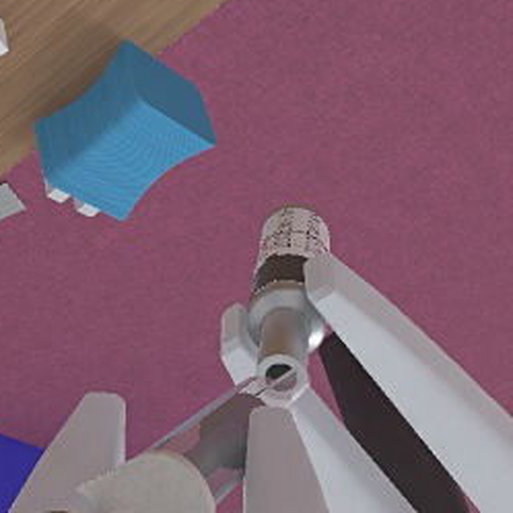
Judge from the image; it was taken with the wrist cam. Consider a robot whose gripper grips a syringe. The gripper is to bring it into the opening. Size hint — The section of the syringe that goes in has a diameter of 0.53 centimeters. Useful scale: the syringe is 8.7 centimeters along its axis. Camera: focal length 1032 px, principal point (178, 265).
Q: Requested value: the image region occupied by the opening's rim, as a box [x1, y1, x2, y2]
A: [264, 363, 297, 391]
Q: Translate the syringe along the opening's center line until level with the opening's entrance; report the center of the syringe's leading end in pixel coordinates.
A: (299, 366)
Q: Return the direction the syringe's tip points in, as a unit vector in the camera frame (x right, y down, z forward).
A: [0.38, -0.13, 0.91]
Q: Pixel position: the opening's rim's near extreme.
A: (282, 363)
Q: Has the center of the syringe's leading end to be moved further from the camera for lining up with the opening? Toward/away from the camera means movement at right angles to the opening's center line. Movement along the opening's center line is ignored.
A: yes
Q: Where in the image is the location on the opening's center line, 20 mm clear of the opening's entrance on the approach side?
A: (274, 437)
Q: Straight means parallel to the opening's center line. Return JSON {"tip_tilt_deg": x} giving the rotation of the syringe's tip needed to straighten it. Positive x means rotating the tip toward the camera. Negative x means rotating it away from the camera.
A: {"tip_tilt_deg": 14}
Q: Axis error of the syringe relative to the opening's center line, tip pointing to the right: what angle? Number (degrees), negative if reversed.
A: 15
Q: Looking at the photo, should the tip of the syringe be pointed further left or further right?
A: It should be pointed further left.
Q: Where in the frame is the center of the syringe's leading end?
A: (298, 379)
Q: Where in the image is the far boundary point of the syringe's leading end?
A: (296, 390)
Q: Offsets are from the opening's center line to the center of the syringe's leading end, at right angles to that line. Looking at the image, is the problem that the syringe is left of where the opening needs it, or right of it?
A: It's right of it.
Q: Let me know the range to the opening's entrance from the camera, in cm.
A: 19.1 cm
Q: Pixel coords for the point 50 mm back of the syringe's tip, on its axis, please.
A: (194, 466)
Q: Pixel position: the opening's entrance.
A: (280, 377)
